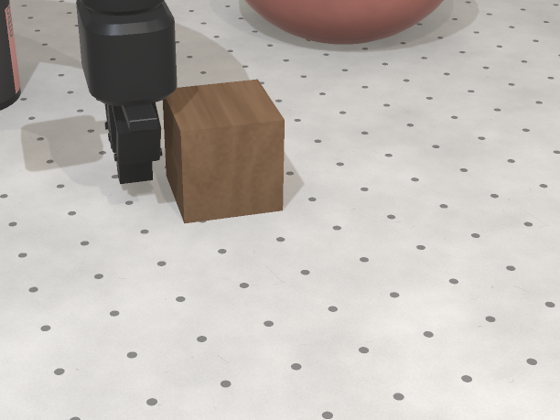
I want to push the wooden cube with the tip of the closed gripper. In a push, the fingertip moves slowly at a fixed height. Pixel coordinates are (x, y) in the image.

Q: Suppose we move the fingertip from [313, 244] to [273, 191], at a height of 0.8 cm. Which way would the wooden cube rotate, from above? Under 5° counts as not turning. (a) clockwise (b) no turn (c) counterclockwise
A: c
